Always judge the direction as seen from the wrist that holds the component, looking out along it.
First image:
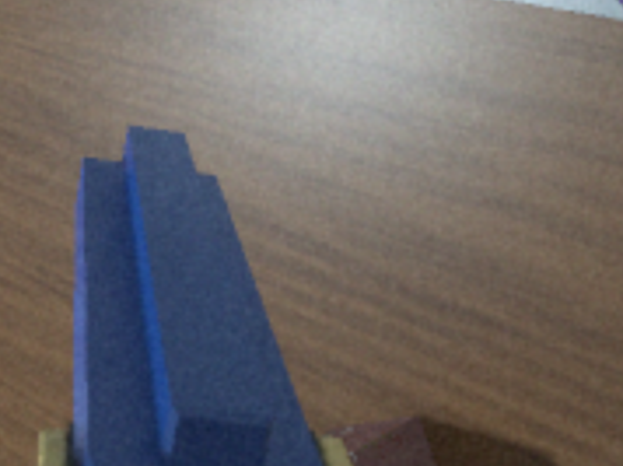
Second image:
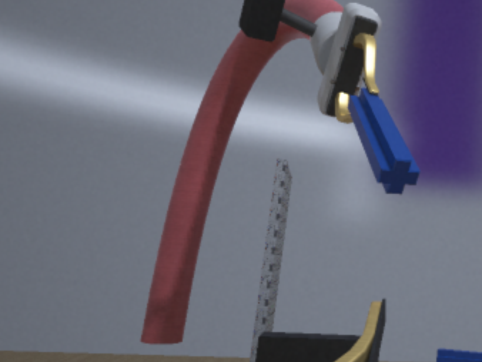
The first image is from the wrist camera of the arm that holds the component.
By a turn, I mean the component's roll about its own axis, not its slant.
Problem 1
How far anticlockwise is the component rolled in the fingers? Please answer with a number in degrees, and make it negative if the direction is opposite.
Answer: -7
